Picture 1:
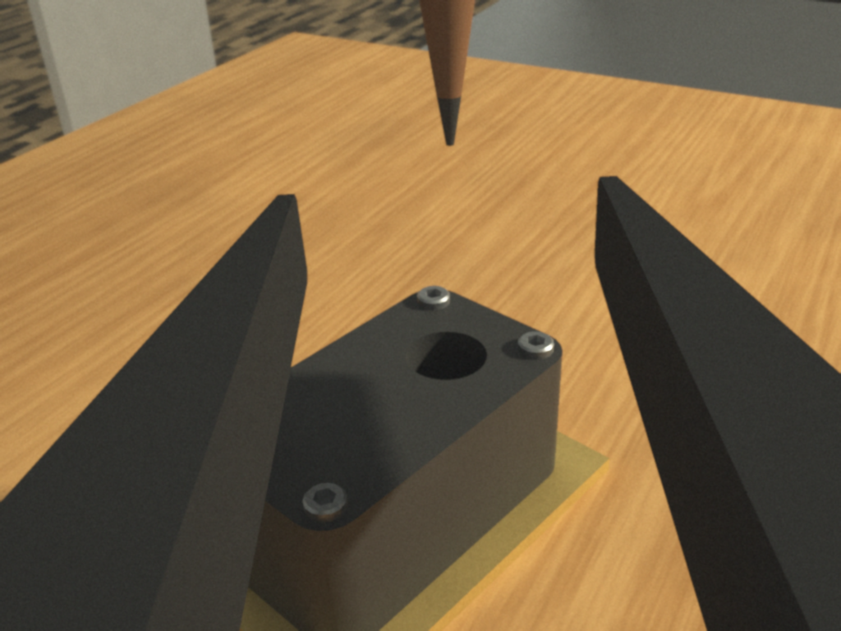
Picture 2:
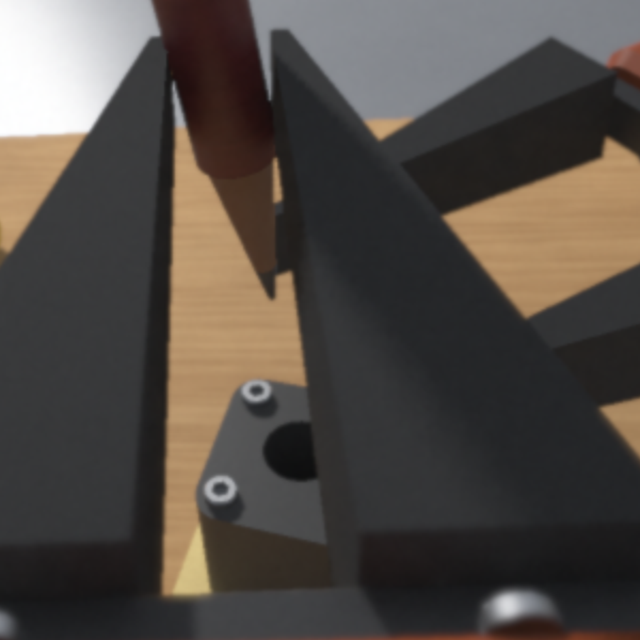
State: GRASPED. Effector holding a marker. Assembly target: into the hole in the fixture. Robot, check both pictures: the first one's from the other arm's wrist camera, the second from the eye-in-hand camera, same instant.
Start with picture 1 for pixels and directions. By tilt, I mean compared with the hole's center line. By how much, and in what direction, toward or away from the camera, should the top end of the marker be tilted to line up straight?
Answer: 7° toward the camera

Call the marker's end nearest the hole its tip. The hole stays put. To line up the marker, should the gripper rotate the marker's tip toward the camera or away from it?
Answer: Rotate the tip 7° away from the camera.

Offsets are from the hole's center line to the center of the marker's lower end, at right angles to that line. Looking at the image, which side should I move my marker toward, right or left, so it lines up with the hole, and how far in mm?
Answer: Left, 1.4 mm

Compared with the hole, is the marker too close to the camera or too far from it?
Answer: Too far

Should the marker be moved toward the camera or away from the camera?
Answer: toward the camera

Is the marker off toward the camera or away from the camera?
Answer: away from the camera
